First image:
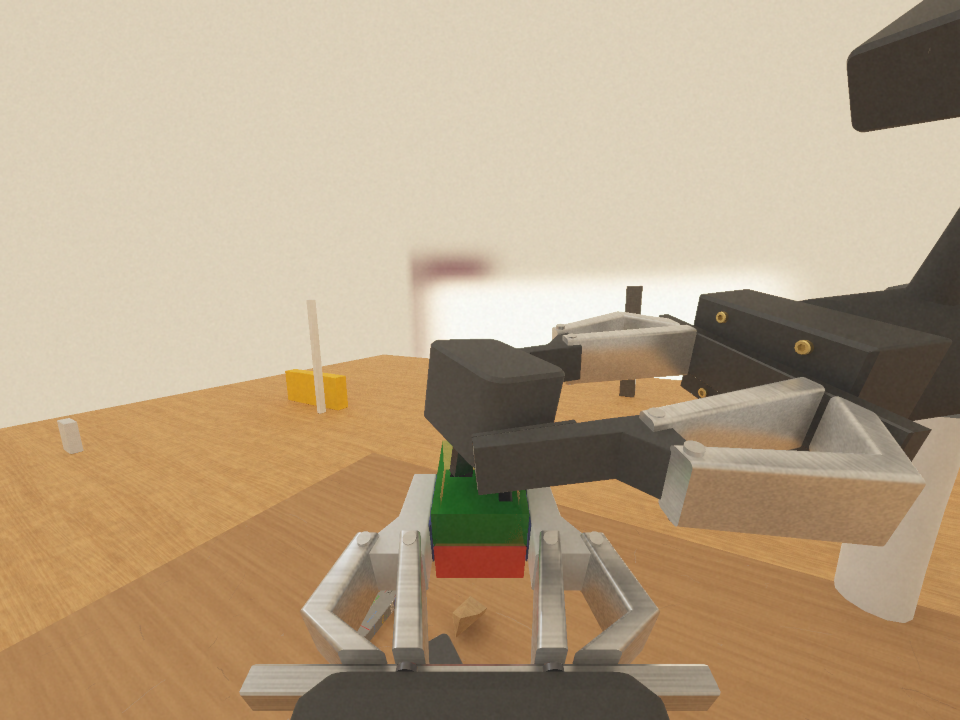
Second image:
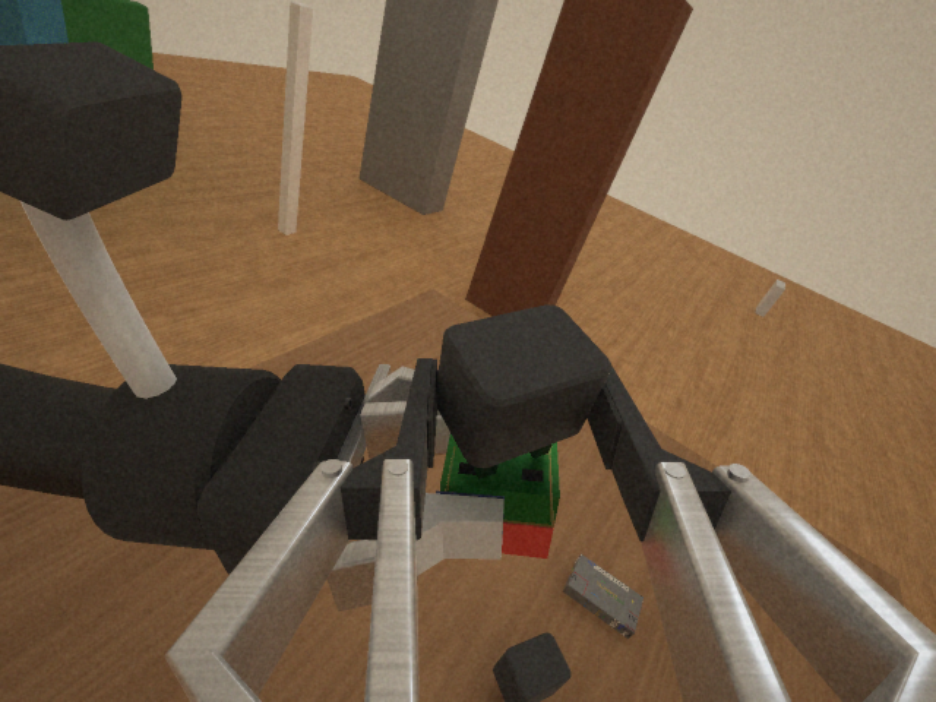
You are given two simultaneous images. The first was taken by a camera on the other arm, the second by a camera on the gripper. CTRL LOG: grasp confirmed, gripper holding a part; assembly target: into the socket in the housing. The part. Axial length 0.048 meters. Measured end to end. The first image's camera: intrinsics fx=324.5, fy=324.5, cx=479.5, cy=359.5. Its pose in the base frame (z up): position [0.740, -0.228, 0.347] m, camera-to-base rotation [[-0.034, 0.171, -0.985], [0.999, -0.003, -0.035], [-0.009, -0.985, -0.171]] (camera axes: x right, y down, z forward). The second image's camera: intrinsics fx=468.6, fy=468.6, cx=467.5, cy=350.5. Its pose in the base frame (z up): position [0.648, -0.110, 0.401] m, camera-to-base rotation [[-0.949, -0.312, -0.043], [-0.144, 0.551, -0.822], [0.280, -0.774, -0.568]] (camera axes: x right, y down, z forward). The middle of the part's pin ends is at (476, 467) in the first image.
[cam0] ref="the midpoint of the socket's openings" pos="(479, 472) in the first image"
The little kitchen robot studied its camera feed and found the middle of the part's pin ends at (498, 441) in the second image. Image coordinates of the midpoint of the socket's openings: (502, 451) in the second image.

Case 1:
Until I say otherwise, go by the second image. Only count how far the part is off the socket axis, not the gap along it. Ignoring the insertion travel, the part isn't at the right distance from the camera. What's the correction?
Bring it closer to the camera.
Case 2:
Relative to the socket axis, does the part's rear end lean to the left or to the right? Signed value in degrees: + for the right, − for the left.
8
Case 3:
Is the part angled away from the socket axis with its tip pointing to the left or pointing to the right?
left
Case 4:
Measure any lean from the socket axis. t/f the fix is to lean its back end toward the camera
false
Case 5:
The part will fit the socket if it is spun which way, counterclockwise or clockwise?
clockwise
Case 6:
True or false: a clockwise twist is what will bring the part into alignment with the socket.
True
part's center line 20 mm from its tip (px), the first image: (483, 423)
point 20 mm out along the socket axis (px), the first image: (479, 432)
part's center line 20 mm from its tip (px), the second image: (509, 406)
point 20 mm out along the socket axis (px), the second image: (505, 410)
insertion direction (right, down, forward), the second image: [-0.02, 0.82, 0.57]
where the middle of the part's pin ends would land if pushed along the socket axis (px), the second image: (498, 448)
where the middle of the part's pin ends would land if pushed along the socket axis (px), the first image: (476, 475)
